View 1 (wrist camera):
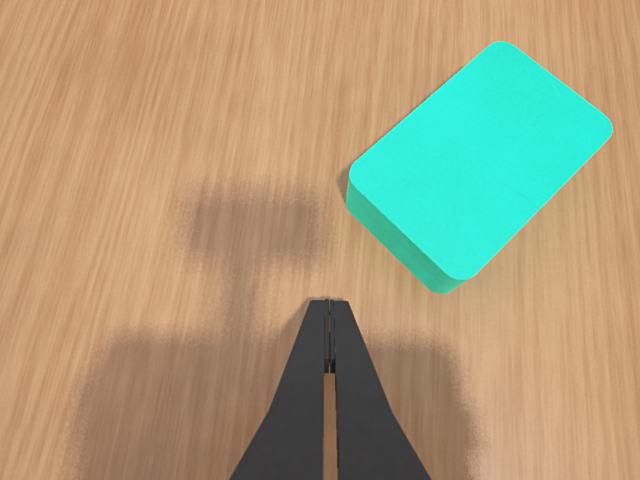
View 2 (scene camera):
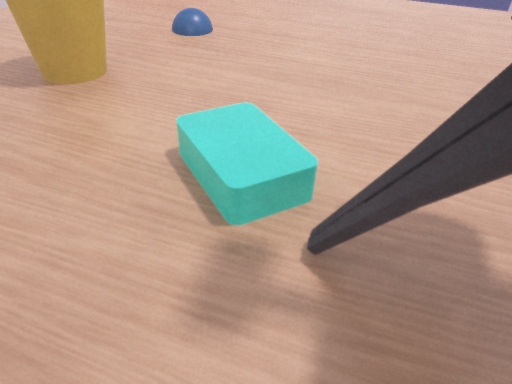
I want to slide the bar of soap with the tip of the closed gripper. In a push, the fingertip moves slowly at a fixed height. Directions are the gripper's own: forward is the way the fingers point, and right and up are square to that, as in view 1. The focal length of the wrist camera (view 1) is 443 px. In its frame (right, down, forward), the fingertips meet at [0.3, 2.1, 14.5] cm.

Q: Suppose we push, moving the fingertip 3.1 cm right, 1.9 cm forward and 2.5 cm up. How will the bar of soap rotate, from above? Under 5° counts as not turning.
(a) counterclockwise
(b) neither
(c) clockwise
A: b
